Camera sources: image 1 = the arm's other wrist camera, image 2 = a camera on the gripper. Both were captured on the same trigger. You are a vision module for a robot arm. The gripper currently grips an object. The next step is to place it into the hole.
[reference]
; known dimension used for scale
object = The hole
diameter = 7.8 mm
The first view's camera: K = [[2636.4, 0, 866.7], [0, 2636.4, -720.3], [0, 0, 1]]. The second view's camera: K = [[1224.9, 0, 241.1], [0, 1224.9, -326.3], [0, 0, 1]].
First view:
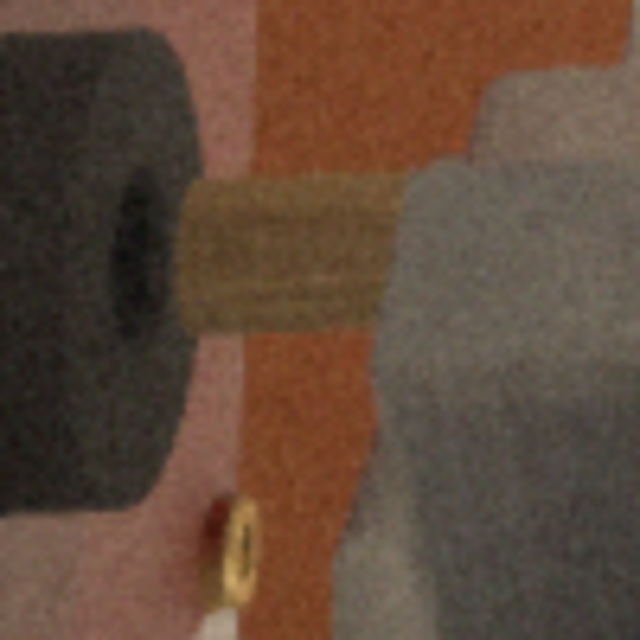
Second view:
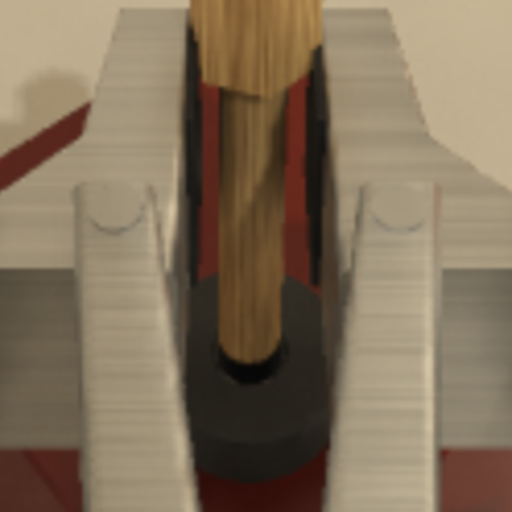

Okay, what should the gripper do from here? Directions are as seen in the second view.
It's lined up and straight, so guide it straight in.
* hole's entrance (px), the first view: [141, 261]
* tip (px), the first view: [196, 257]
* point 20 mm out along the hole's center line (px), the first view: [544, 241]
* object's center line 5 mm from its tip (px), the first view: [297, 252]
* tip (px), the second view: [248, 333]
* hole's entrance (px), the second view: [249, 349]
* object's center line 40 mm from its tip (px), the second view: [253, 73]
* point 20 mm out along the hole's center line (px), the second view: [250, 229]
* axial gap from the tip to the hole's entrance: 2.8 mm
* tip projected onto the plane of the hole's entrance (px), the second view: [248, 349]
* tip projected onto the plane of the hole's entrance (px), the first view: [141, 260]
